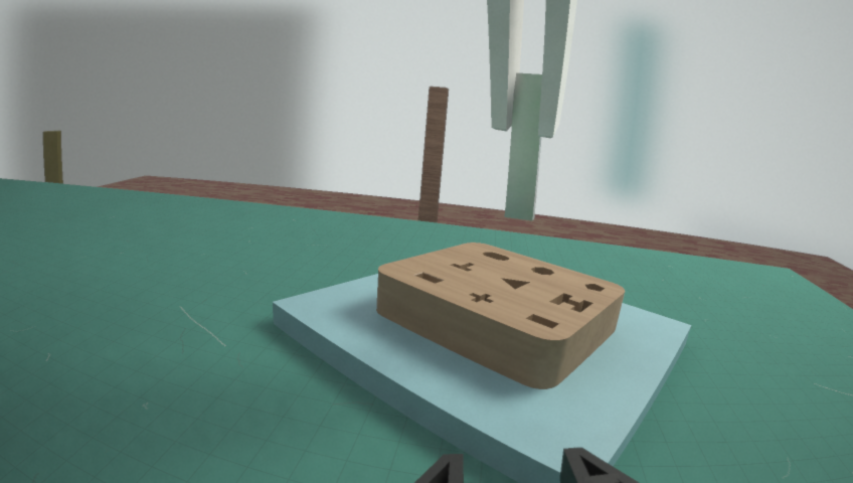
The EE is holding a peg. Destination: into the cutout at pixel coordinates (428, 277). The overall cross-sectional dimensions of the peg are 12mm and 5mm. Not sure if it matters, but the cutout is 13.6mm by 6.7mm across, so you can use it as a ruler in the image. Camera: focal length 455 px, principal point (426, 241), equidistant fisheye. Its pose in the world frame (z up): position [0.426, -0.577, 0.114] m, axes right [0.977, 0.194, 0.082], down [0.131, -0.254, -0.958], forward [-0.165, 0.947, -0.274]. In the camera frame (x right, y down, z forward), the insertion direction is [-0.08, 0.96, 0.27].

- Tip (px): (519, 218)
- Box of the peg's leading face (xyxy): [504, 215, 534, 221]
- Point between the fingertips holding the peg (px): (526, 128)
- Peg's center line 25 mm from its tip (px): (524, 158)
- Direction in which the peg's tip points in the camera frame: [-0.05, 0.97, 0.25]
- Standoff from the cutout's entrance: 38.8 mm
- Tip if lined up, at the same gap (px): (435, 199)
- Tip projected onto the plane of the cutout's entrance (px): (507, 303)
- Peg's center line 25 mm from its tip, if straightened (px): (526, 158)
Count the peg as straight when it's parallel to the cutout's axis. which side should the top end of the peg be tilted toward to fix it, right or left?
right
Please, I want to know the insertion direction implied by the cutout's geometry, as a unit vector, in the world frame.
[0.00, 0.00, -1.00]
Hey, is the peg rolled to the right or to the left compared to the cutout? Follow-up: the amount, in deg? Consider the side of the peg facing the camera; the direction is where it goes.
Right, 20°
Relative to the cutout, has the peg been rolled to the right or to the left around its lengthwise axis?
Right
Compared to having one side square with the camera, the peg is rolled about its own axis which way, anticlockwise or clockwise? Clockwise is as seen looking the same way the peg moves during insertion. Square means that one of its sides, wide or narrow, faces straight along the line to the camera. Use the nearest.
Clockwise
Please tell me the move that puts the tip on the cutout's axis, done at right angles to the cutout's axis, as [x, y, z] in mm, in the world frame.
[-39.1, 18.3, 0.0]
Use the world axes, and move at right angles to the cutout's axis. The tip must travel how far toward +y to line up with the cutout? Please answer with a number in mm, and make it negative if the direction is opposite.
18.3
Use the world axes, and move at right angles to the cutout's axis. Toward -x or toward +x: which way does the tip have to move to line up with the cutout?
-x
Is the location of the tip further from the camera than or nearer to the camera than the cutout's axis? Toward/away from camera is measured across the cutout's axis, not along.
Nearer
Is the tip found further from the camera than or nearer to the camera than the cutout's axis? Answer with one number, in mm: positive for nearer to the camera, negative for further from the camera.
21.0
